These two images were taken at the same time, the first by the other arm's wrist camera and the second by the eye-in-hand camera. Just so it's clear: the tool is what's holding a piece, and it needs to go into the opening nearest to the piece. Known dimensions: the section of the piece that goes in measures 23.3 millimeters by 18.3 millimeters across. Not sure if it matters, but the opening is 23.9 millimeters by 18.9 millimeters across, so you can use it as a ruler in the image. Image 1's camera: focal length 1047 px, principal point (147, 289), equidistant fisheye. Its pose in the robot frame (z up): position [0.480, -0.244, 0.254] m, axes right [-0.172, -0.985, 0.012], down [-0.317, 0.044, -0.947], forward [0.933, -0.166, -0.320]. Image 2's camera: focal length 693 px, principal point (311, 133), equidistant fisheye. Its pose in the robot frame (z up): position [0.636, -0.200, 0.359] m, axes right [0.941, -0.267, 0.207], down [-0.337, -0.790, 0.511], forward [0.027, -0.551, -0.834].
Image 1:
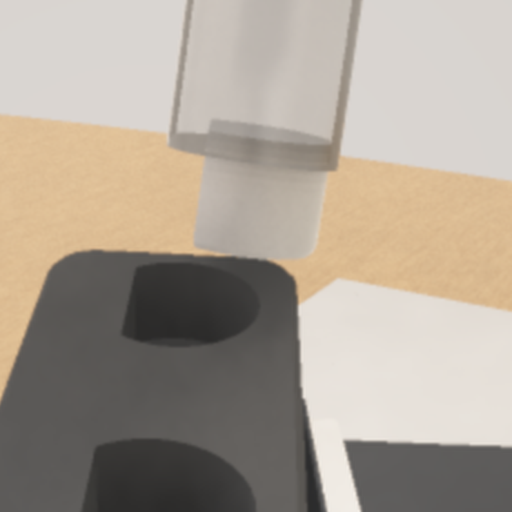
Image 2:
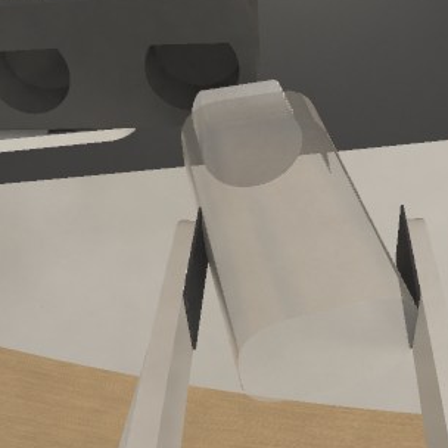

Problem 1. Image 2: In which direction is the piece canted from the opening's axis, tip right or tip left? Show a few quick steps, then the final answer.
Tip at (238, 106)
50 mm back along its center line: (291, 252)
If it were straight, that would be at (218, 241)
The difference has a component of 74.8 px right
At about 5.26 px/mm, that's 74.8 / 5.26 = 14.2 mm
Its back end leans asin(14.2 / 50) = 16° that way, so its tip points left
=> left

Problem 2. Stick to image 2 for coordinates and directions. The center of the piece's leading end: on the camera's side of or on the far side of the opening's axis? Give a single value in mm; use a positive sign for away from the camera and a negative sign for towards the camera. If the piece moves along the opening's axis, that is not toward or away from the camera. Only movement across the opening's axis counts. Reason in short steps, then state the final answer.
Image 2: tip at (238, 106), opening at (191, 69)
Image 1: tip at (238, 240), opening at (176, 301)
Let g be the gap along the axis, d the offset away from image 2's camera, and s the offset to the right in image 2
s ≈ 13.2 mm
In image 2 it looks 5.6 mm out along the axis: 0.47 g + 0.88 d - 0.07 s = 5.6
In image 1 it looks 9.3 mm out along the axis: 0.86 g - 0.16 d + 0.48 s = 9.3
Solving: g = 4.4 mm, d = 5.1 mm
=> 5.1

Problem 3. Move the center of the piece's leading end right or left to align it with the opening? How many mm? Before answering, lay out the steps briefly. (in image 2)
Tip at (238, 106), opening at (191, 69)
Gap along the axis ≈ 4.4 mm
Pushed straight in, it lands at (239, 97)
Its miss has a component of 53.0 px right
Scale that way ≈ 4.0 px/mm
Offset = 53.0 / 4.0 = 13.2 mm
=> 13.2 mm left

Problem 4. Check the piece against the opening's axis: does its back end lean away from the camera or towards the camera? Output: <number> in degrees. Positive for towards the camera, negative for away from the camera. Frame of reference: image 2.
-1

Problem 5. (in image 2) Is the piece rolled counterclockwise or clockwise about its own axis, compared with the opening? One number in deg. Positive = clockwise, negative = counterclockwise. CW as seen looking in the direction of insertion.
0
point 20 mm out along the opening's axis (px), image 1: (179, 173)
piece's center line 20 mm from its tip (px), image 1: (257, 109)
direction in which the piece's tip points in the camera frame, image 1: [-0.12, 0.96, 0.25]
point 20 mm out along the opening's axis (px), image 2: (179, 110)
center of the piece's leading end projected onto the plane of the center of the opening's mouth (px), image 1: (237, 266)

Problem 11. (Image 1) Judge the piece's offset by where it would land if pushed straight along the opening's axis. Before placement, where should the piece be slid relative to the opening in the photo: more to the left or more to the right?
It should be slid more to the left.

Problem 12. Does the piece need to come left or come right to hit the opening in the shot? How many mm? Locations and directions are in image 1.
Left, 8.7 mm
